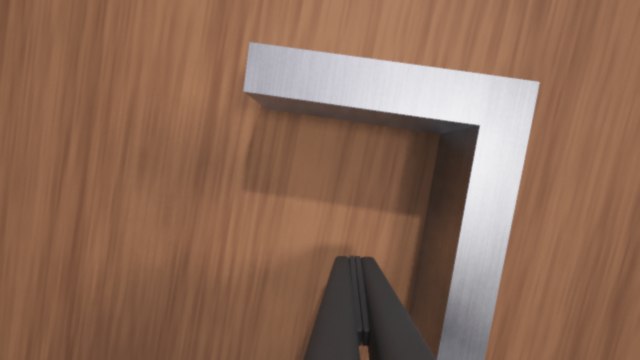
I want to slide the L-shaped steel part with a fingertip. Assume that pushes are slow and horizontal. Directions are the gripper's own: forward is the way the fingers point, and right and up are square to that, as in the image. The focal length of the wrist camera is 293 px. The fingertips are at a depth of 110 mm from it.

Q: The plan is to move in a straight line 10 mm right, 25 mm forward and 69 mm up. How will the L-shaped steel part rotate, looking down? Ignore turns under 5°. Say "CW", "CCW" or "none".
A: CW
